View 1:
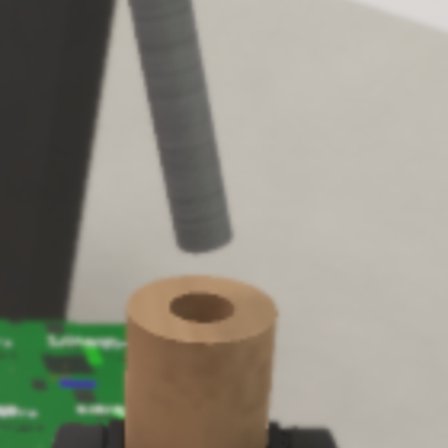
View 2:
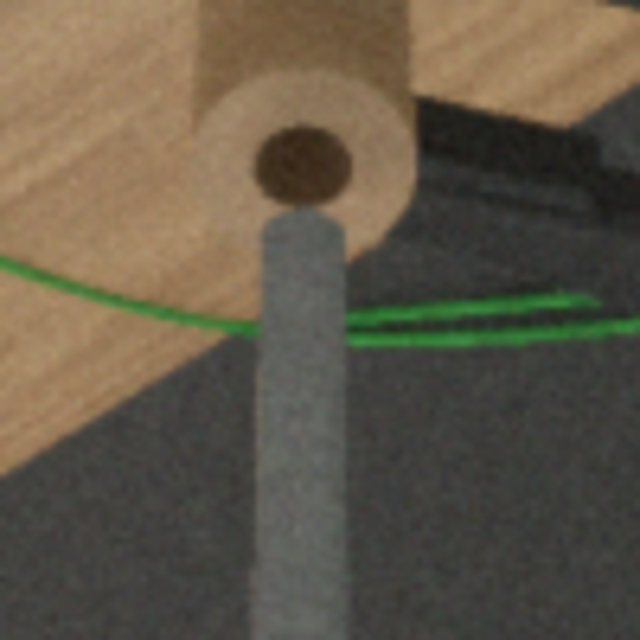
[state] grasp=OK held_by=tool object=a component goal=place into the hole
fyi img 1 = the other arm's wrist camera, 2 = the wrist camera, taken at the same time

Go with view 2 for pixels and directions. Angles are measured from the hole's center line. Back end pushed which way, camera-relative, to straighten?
Toward the camera.

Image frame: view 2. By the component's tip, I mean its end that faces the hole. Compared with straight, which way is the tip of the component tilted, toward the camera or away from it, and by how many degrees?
Toward the camera, 12.5°

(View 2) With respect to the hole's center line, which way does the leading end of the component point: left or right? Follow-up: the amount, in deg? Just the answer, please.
0.2 deg right

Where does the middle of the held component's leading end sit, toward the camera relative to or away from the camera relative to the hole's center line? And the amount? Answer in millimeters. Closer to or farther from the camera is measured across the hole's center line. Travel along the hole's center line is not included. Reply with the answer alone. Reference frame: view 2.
0.1 mm away

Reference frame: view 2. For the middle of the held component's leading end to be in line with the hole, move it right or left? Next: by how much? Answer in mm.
0.0 mm

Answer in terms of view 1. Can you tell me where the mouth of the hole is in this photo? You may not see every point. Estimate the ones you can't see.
[202, 307]

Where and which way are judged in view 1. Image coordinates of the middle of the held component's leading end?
[205, 240]

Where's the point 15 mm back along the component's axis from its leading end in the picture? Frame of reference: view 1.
[181, 115]

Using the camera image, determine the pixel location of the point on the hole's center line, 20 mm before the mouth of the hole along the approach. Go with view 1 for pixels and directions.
[210, 143]

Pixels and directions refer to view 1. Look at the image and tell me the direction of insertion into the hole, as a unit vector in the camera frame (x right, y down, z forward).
[-0.02, 0.86, 0.50]

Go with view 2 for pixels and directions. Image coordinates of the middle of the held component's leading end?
[302, 237]

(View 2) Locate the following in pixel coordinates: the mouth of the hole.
[303, 168]

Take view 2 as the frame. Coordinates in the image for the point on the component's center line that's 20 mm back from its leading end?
[301, 456]

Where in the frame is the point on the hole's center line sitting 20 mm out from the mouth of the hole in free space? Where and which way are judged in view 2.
[302, 335]

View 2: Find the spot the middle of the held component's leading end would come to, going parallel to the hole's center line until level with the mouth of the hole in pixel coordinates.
[303, 168]

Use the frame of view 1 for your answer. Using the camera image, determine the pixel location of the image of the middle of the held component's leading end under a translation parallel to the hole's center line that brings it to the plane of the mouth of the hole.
[201, 307]

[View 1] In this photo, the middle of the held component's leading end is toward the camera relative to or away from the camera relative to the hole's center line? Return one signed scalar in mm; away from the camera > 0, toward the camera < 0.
0.0
